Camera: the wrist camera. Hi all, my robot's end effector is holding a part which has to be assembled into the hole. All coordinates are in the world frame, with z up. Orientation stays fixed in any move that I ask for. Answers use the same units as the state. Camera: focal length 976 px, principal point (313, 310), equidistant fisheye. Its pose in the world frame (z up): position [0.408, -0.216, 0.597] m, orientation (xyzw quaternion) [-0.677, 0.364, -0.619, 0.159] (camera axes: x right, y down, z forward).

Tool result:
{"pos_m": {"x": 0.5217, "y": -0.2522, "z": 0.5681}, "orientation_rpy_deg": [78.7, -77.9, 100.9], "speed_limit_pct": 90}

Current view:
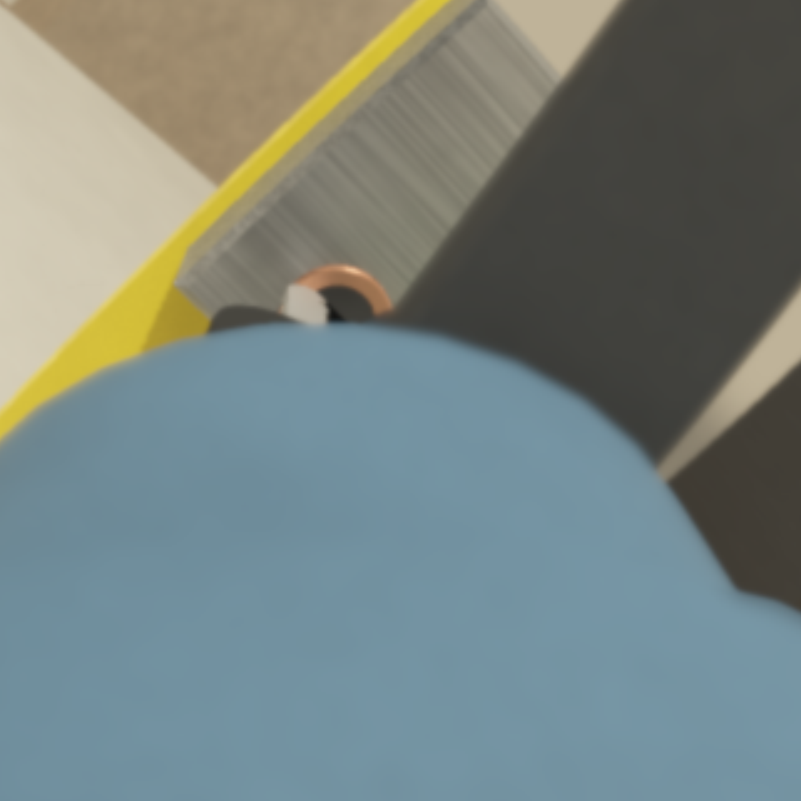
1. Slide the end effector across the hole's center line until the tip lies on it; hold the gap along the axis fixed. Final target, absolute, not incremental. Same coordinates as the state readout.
{"x": 0.5217, "y": -0.2592, "z": 0.5683}
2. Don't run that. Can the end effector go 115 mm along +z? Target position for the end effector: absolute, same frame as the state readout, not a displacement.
{"x": 0.5217, "y": -0.2522, "z": 0.6831}
